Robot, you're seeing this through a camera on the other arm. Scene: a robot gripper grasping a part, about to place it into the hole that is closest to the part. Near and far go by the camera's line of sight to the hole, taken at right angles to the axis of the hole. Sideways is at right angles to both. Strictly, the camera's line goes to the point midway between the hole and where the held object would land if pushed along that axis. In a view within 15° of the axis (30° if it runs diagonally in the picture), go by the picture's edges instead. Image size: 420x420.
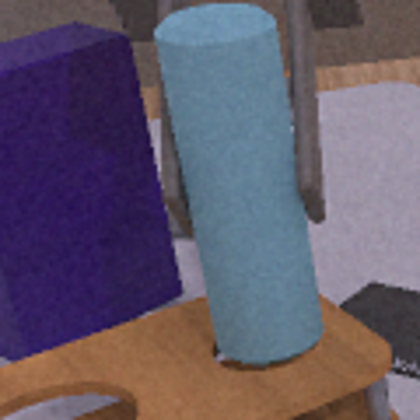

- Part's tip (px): (272, 342)
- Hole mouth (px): (266, 343)
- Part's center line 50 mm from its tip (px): (234, 130)
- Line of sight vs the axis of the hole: 61°
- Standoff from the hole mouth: 0.2 mm
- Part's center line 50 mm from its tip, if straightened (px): (234, 130)
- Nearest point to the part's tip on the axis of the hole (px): (266, 342)
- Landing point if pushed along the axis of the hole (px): (272, 343)
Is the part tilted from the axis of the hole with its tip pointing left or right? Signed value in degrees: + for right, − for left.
0
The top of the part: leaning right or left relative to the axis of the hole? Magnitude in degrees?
0°
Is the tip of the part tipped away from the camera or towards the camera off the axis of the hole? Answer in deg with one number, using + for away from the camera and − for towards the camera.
0
